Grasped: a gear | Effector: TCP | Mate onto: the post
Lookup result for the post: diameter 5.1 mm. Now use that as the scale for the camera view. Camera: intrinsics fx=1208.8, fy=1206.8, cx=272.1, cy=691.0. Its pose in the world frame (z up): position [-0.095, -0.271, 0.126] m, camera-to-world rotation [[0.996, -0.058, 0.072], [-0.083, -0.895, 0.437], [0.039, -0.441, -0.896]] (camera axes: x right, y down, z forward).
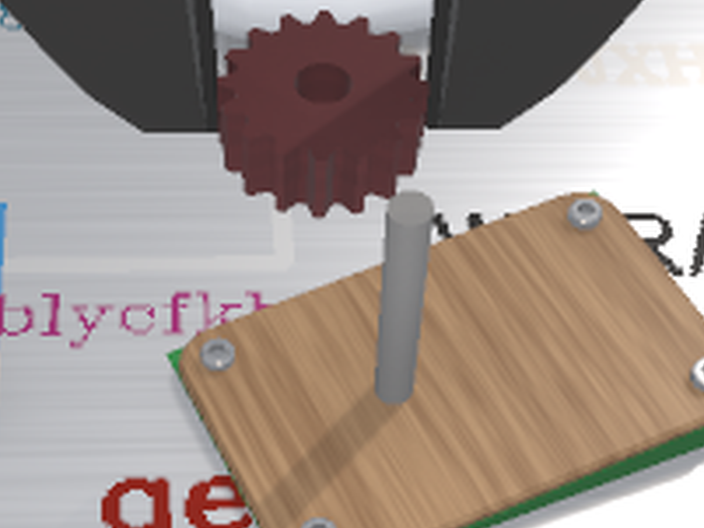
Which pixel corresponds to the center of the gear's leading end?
(320, 142)
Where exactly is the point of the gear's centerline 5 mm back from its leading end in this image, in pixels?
(322, 100)
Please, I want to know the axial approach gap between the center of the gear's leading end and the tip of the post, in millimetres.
7.1
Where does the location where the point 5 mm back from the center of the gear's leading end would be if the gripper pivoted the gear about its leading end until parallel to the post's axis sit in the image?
(320, 100)
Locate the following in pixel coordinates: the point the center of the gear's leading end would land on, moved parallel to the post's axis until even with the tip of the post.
(320, 196)
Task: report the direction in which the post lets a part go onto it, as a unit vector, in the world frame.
[0.07, 0.03, -1.00]
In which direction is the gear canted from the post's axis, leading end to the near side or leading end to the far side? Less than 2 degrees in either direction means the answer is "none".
none
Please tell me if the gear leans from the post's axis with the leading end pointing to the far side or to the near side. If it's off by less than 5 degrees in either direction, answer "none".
none
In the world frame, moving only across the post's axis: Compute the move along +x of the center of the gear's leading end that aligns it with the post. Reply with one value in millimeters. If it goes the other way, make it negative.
+9.4
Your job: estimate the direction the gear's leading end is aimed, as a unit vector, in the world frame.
[0.04, 0.04, -1.00]
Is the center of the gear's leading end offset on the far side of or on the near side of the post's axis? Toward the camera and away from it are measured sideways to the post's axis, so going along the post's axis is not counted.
Far side
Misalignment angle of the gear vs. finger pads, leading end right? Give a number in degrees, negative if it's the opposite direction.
-2
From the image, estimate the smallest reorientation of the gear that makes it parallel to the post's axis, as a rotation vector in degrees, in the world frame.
[-1, -2, 0]
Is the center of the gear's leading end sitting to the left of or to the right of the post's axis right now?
Left
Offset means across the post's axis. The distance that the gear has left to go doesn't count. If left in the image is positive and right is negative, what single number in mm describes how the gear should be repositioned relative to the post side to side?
-9.7 mm
